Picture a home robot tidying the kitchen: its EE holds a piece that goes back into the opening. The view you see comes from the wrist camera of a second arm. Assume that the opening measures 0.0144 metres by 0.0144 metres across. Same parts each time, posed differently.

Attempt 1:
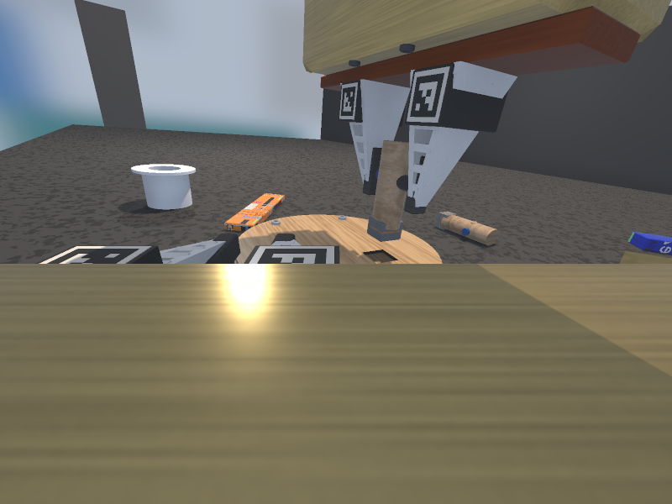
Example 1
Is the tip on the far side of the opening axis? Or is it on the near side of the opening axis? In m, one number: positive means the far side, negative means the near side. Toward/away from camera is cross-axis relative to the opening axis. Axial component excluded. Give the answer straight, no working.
0.000

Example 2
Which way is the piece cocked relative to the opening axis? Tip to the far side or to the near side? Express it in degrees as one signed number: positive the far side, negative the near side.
0
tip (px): [383, 236]
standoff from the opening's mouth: 0.012 m

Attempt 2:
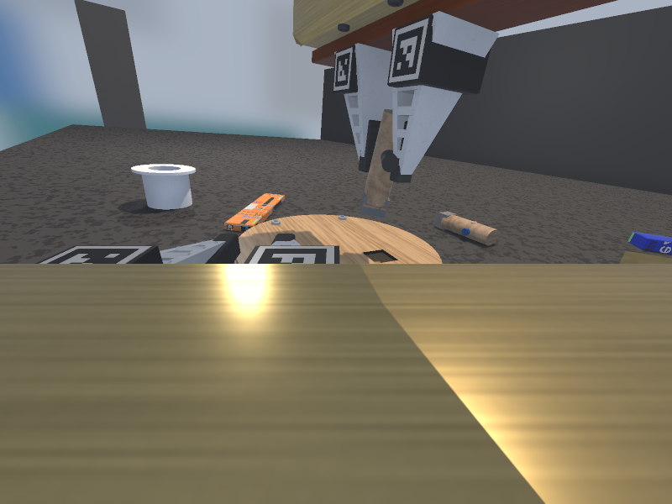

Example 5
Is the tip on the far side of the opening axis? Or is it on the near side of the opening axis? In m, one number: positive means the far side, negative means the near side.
0.003

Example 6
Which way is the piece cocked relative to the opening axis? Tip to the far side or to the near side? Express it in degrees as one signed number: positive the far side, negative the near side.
9
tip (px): [371, 210]
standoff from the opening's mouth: 0.024 m

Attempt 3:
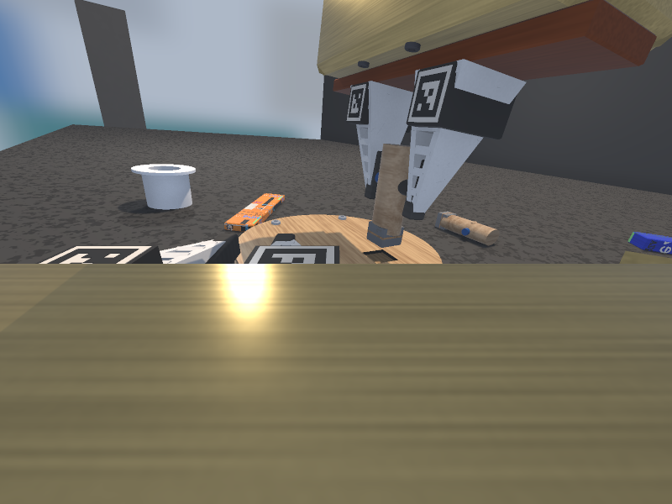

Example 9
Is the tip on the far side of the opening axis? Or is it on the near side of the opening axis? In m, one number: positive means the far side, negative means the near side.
-0.005

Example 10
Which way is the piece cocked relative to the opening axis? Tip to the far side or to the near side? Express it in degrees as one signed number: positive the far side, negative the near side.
0
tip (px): [383, 242]
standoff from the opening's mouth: 0.010 m

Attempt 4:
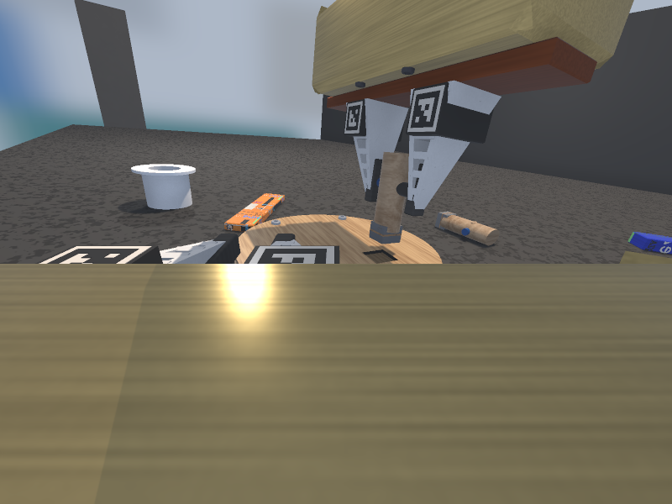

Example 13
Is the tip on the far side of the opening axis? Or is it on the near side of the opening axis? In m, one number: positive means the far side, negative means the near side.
0.010

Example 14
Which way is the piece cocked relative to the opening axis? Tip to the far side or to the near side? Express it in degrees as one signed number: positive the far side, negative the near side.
-4
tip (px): [384, 240]
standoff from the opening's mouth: 0.006 m

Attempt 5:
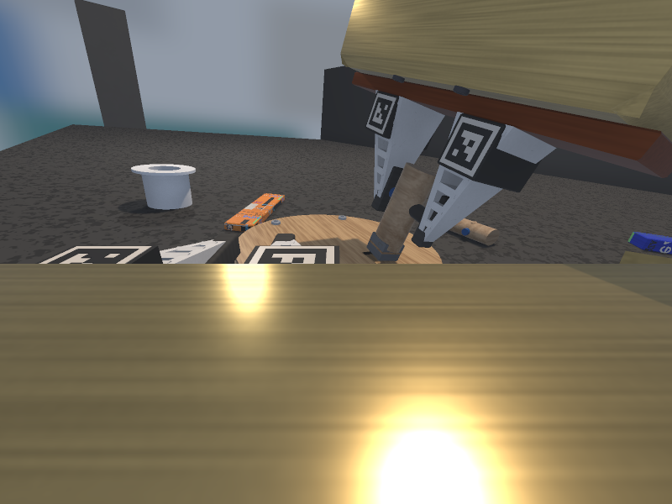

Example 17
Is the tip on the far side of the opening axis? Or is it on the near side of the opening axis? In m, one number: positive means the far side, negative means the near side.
-0.003

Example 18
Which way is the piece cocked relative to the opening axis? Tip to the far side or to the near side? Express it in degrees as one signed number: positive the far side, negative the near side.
2
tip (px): [381, 254]
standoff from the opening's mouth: 0.003 m

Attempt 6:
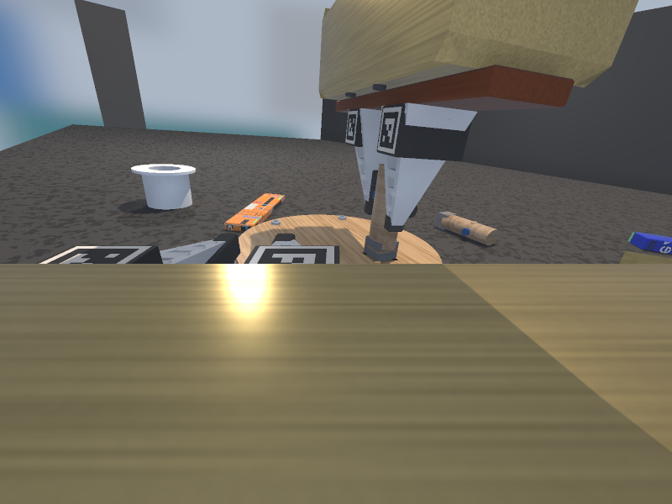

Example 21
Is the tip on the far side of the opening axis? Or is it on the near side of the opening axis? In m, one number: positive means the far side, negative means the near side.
0.000

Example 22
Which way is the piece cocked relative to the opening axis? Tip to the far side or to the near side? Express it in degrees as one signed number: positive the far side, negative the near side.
0
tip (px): [379, 255]
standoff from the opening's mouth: 0.001 m

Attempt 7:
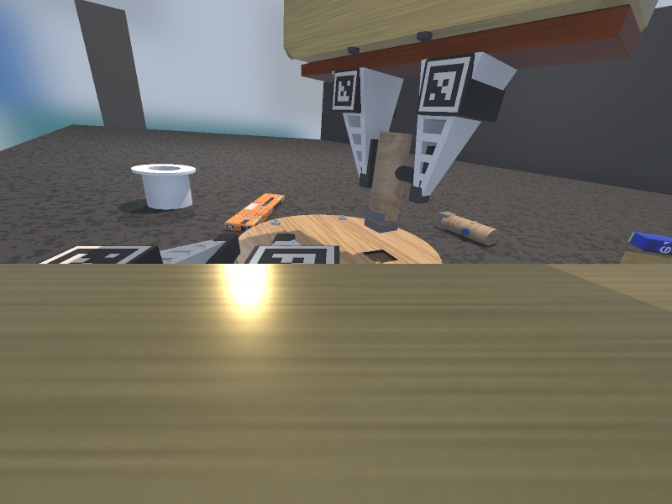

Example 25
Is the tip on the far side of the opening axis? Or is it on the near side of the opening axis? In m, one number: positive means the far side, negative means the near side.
0.002

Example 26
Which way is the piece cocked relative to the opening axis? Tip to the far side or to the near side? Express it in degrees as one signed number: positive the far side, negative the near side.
0
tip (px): [380, 228]
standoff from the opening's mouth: 0.015 m

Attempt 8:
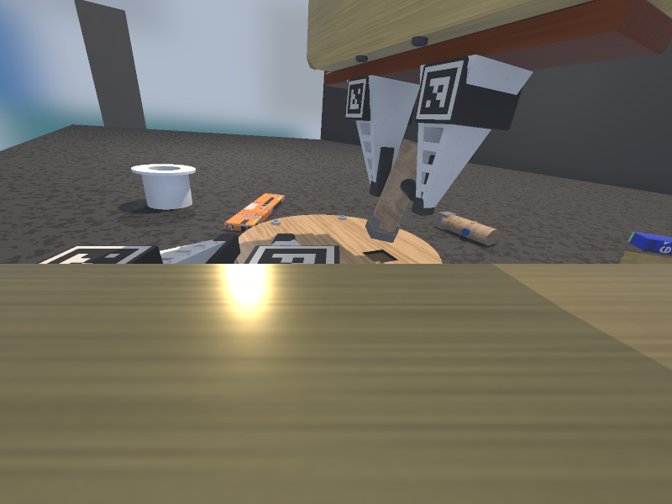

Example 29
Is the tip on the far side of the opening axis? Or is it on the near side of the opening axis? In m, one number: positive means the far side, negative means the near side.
-0.002

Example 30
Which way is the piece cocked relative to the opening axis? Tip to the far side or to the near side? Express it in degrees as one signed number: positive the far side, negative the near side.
3
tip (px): [378, 234]
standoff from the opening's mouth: 0.013 m
